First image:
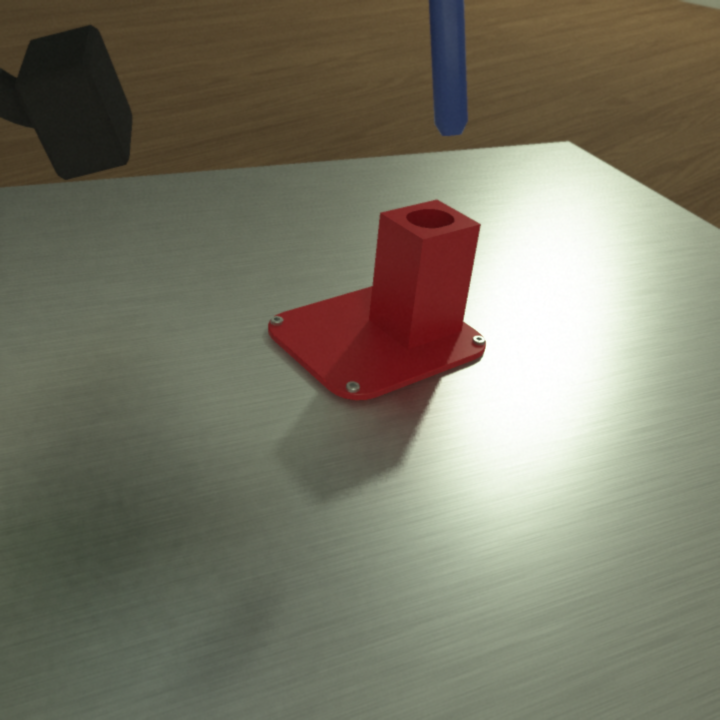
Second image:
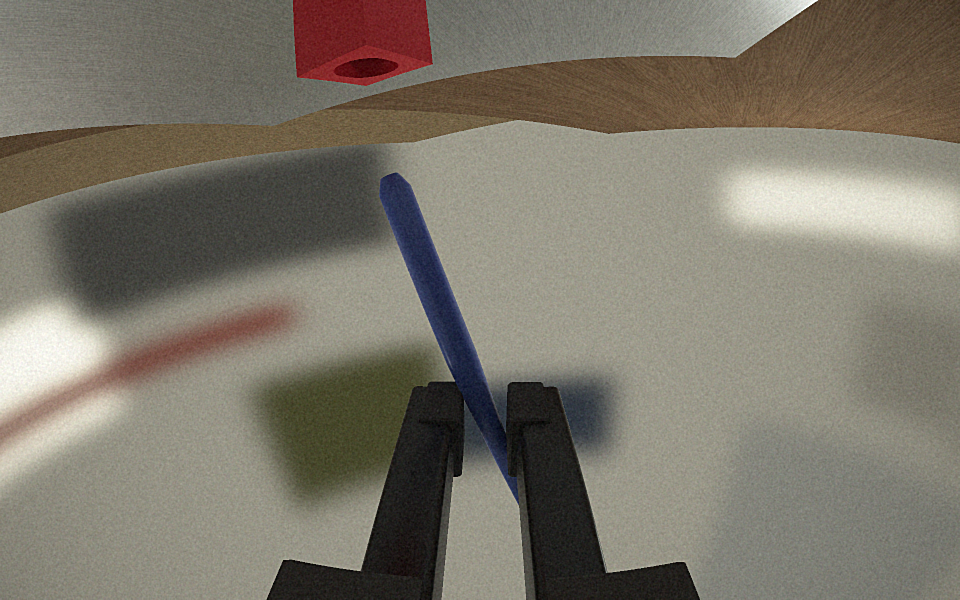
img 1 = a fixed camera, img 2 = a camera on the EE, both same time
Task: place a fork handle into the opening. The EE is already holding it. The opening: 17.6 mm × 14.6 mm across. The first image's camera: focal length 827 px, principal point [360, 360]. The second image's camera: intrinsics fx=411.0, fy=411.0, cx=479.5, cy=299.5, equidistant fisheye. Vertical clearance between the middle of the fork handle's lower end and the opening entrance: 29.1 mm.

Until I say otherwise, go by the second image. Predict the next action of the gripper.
Tilt the fork handle's back end 13° left and 10° farther from the camera, pivoting on its leading end. Turn it 25° counterclockwise, as seen from its back end. Move the fork handle 3 mm left and 3 mm closer to the camera. Then slide it straight in.
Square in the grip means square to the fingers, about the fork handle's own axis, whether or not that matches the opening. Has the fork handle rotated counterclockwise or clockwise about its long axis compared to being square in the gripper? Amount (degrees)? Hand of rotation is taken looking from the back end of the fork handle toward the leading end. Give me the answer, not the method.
Counterclockwise, 2°
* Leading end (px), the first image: [451, 134]
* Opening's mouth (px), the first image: [430, 218]
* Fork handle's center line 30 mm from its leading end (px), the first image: [447, 37]
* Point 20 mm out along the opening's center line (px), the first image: [438, 163]
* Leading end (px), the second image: [390, 176]
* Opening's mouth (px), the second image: [366, 68]
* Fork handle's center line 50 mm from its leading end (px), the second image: [460, 353]
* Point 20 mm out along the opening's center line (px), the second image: [374, 142]
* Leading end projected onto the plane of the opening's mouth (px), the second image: [377, 70]
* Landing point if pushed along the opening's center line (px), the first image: [439, 215]
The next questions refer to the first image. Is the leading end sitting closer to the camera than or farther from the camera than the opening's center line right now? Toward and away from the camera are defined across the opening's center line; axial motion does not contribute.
Farther
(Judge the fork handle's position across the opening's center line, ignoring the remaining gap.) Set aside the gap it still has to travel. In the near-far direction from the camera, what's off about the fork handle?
It's too far from the camera.
